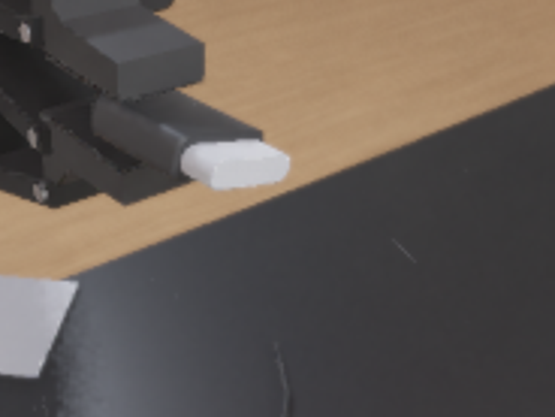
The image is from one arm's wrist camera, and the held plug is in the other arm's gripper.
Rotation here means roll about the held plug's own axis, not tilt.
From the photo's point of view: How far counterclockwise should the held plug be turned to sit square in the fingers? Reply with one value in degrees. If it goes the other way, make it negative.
15
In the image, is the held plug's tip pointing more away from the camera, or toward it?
Toward
